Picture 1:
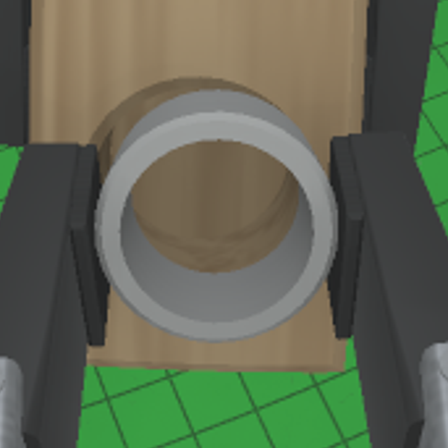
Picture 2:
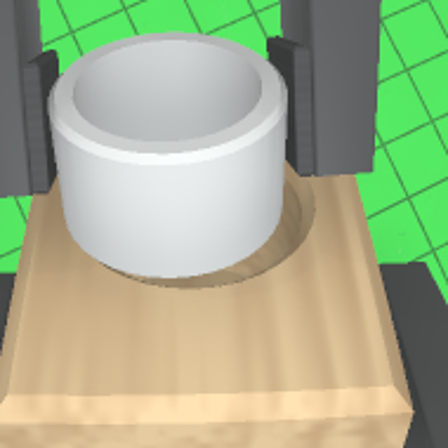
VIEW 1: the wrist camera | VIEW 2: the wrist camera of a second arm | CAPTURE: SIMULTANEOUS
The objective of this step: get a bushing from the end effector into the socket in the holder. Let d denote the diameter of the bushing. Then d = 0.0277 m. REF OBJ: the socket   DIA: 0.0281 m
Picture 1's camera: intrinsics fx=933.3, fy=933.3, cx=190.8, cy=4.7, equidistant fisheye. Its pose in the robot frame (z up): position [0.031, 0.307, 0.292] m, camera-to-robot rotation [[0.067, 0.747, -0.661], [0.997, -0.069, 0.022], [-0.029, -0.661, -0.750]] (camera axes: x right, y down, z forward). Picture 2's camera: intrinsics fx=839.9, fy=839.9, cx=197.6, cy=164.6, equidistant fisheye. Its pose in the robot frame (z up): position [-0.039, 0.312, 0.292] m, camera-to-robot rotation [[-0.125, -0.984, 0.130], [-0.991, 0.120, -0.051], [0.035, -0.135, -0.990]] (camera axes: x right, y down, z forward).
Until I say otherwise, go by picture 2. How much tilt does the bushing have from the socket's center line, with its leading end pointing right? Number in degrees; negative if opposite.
0

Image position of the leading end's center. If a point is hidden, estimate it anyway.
(172,200)

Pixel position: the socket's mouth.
(192,200)

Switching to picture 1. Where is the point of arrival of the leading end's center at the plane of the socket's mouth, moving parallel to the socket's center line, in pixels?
(215,194)

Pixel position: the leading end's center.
(215,194)

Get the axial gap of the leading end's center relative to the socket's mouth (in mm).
0.2

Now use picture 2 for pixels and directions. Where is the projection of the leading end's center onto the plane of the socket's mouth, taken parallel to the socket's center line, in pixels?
(173,201)

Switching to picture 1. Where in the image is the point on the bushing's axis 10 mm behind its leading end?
(216,216)

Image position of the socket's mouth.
(196,195)

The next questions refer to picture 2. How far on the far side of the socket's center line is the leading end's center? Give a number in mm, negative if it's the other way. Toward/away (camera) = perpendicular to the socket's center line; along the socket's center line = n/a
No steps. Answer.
-0.2

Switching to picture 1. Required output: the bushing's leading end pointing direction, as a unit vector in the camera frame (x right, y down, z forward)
[0.02, -0.06, 1.00]

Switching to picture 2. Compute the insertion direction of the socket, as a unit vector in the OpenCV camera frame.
[0.01, 0.79, 0.61]

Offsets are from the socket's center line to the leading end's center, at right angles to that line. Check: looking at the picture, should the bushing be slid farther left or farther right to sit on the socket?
Farther right

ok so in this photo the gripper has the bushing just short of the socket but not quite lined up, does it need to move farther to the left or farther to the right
farther to the right

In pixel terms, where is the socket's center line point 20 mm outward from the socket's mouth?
(188,64)

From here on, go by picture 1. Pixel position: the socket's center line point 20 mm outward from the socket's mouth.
(193,243)

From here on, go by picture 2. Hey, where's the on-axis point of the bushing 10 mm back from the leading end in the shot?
(169,136)
